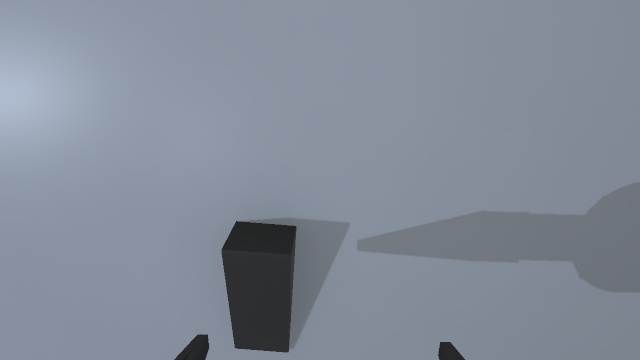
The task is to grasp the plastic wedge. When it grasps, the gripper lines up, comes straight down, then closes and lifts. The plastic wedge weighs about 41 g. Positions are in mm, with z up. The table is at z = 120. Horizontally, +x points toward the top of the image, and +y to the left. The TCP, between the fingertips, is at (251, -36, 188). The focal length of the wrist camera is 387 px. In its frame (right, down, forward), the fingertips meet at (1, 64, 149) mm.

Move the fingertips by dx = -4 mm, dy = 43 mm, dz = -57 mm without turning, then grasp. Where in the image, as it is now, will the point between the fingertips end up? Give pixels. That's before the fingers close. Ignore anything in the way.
(244, 269)

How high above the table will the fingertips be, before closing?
11 mm

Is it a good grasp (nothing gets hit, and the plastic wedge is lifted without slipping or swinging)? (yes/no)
yes

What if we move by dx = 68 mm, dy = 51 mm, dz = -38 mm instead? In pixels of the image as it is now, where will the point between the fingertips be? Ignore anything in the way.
(205, 148)
